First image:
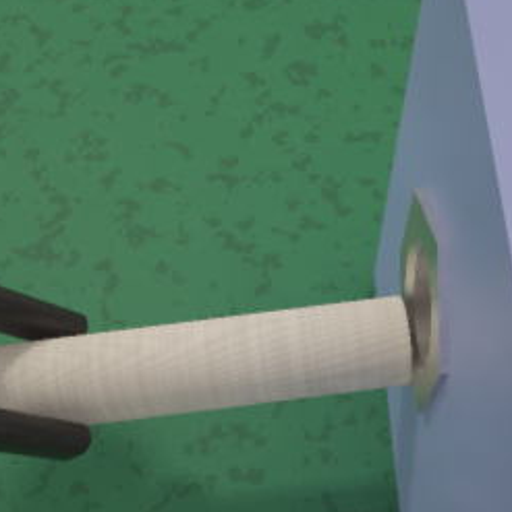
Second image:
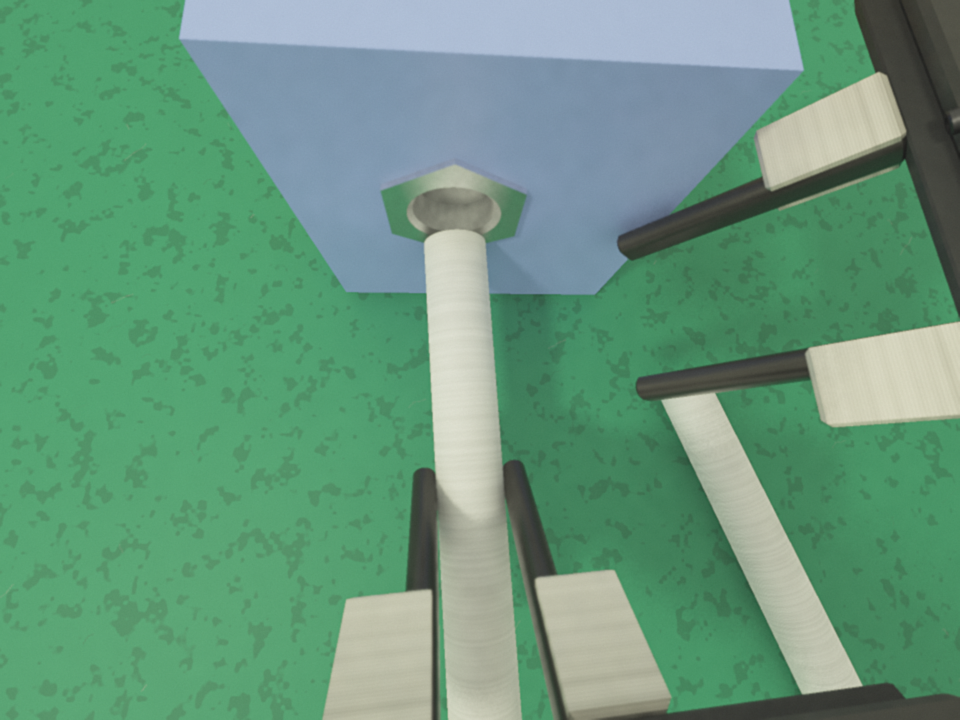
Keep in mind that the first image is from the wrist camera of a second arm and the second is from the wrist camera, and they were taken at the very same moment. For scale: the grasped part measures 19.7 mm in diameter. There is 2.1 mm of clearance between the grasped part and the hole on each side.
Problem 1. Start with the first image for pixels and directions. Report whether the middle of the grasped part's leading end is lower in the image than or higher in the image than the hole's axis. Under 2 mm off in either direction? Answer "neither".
Lower
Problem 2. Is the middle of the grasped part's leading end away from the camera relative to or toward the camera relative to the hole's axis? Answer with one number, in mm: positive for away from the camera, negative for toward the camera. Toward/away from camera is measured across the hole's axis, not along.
13.9
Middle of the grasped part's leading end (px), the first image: (403,340)
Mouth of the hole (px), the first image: (417,305)
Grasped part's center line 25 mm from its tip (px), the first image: (290,354)
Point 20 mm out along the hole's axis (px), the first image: (316,311)
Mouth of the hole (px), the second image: (454,215)
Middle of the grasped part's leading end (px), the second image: (454,244)
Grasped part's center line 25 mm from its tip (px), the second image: (459,318)
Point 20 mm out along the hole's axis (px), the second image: (454,281)
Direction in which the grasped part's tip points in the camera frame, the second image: [-0.07, -0.98, 0.17]
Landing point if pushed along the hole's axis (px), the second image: (454,242)
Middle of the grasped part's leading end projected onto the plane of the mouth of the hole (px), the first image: (406,340)
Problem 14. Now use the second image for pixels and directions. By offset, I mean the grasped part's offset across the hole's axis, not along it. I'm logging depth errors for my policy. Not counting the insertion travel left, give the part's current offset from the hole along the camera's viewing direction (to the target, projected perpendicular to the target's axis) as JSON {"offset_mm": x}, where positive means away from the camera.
{"offset_mm": 15.6}
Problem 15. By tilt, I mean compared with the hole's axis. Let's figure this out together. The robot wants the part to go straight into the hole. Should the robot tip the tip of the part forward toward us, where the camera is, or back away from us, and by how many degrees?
Back away from us, 2 degrees.
